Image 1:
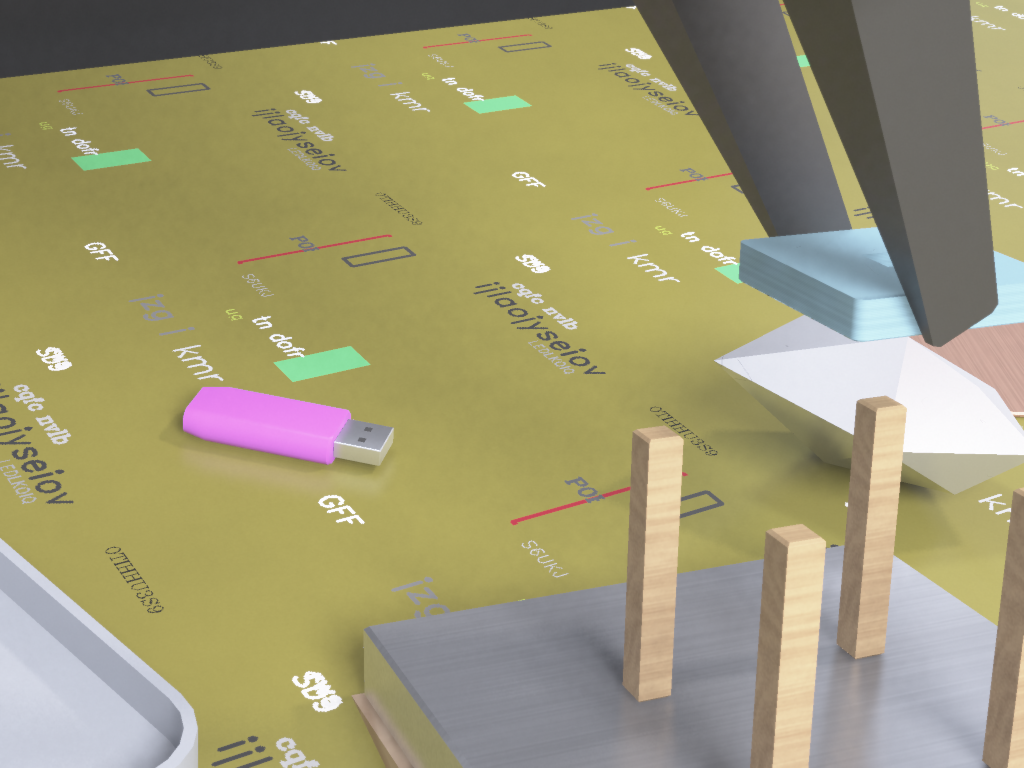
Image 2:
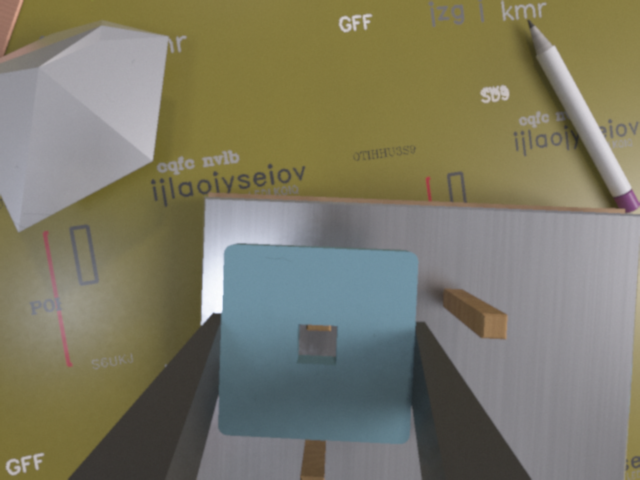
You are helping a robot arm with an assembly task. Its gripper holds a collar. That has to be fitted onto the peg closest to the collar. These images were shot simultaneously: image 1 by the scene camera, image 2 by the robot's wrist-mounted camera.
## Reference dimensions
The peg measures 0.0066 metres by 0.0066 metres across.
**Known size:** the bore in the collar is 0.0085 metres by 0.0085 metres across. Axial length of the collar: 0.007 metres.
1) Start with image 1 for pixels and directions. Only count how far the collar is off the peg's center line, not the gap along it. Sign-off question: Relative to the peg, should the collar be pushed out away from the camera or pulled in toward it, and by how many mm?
Out away from the camera, 0.6 mm
